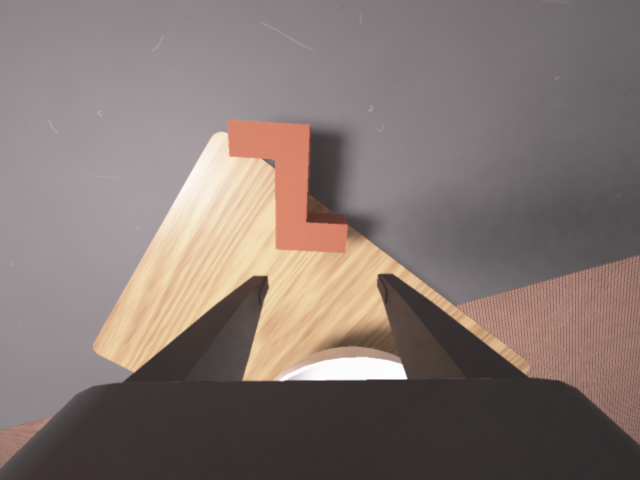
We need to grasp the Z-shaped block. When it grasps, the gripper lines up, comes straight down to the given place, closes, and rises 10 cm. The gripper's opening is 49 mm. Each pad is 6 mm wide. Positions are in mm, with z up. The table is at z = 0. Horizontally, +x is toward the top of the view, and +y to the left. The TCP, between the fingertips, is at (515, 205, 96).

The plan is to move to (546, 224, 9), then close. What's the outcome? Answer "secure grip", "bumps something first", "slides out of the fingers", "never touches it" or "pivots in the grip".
secure grip

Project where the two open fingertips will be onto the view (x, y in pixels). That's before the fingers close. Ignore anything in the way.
(263, 187) and (328, 186)

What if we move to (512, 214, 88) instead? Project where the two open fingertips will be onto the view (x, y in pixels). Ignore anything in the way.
(253, 279) and (354, 277)

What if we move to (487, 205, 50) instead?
(285, 286) and (358, 284)

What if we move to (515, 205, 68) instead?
(278, 257) and (366, 255)

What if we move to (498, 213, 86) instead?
(257, 302) and (353, 301)

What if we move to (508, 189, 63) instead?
(306, 264) and (390, 263)

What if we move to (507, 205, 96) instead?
(269, 296) and (375, 294)
